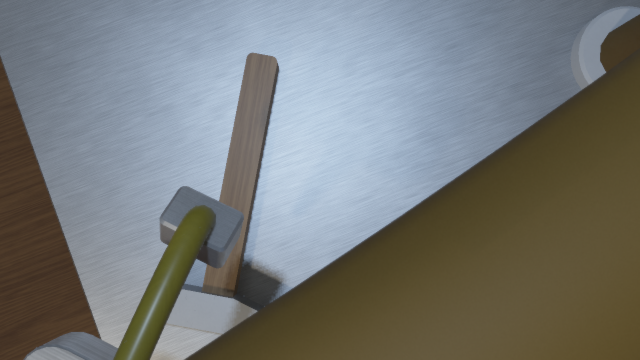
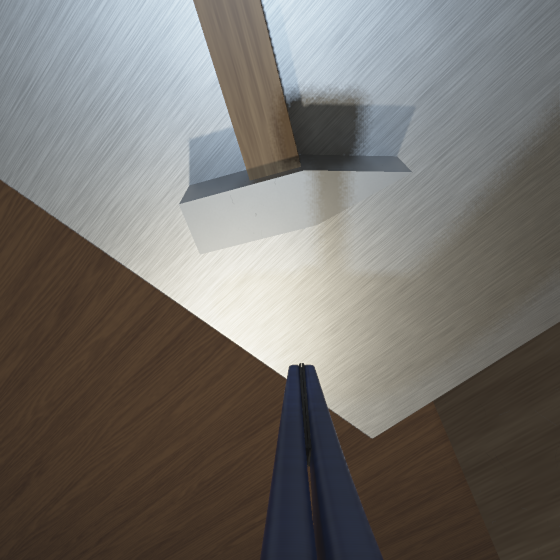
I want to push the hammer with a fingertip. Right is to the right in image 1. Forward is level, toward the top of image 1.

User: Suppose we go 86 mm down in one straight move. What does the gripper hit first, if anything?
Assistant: Nothing
